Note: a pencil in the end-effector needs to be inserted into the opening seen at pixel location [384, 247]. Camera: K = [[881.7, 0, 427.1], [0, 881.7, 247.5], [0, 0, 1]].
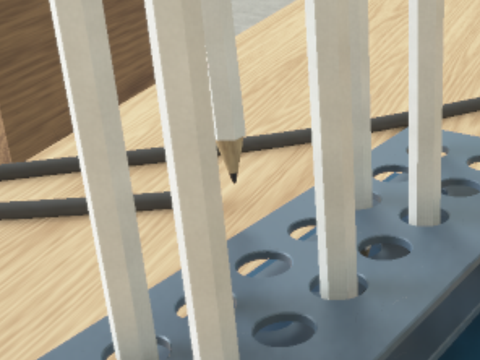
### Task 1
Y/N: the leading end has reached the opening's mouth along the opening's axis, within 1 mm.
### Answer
no
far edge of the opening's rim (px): (382, 235)

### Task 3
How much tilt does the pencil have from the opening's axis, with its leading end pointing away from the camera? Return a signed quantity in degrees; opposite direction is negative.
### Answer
-2

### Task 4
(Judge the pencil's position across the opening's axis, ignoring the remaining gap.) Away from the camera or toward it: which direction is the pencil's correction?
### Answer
Toward the camera.

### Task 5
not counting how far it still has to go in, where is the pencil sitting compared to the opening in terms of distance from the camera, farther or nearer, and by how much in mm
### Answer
farther, 17.0 mm
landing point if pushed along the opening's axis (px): (238, 224)
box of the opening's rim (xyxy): [358, 235, 411, 259]
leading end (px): (234, 183)
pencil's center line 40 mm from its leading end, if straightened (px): (218, 20)
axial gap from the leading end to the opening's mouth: 11.3 mm
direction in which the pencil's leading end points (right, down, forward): [0.01, 0.90, 0.44]
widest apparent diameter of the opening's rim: 53 px
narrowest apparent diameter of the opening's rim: 25 px

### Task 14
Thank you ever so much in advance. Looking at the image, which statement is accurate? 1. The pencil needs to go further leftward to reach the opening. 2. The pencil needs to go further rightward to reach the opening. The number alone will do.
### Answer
2
